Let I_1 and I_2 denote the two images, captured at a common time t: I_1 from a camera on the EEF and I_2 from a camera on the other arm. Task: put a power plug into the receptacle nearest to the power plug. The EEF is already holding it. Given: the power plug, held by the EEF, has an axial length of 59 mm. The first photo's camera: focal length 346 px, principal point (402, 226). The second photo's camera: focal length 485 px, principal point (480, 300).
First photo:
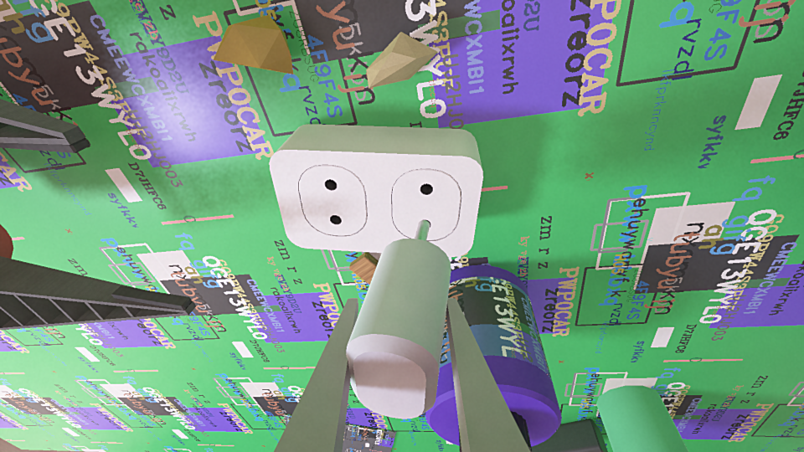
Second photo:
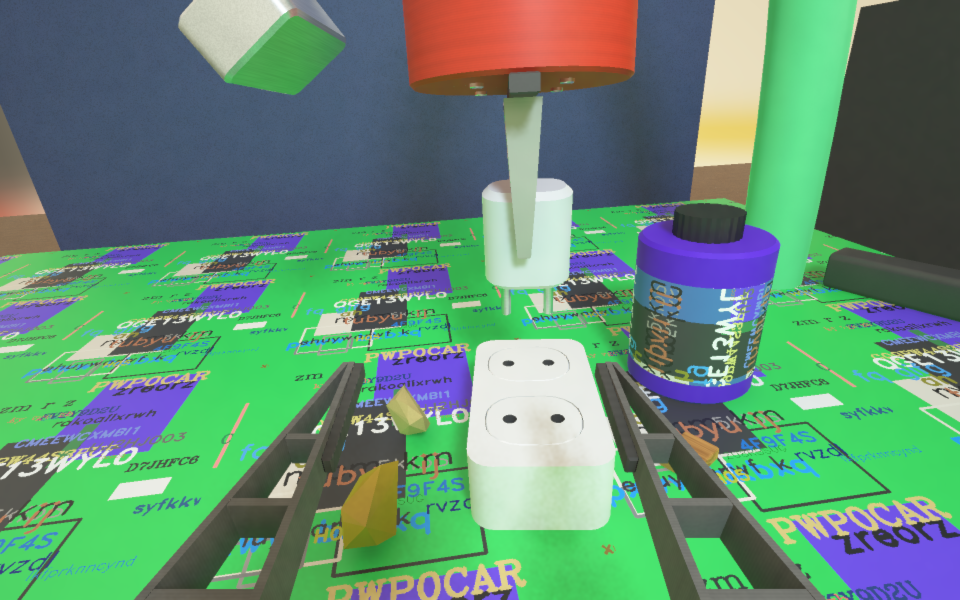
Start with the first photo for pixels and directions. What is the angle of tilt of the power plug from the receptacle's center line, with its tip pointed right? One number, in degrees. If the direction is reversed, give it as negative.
6
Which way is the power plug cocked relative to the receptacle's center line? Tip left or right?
Right
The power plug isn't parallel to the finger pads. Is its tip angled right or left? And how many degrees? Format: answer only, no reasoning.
Right, 11 degrees
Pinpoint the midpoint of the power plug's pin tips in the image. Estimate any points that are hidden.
(423, 243)
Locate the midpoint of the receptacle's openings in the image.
(425, 207)
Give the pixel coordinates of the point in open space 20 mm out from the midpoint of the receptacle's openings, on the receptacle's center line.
(423, 234)
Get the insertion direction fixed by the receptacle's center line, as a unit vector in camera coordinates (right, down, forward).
[0.09, -0.59, 0.80]
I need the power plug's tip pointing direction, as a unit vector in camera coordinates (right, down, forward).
[0.19, -0.58, 0.79]
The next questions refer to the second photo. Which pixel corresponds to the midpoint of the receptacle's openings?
(528, 362)
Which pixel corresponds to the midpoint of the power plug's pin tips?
(527, 312)
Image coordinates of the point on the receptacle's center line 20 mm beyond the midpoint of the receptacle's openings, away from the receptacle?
(528, 325)
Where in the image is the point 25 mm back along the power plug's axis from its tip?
(527, 263)
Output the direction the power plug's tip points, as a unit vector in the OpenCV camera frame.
[0.05, 0.87, 0.50]
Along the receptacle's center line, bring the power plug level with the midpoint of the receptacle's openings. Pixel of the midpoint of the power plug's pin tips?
(527, 362)
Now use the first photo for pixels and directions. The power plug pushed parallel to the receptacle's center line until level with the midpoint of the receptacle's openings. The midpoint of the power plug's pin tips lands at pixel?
(425, 206)
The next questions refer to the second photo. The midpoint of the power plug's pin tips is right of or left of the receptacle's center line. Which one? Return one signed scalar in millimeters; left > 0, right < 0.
0
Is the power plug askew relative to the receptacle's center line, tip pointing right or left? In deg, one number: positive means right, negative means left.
0
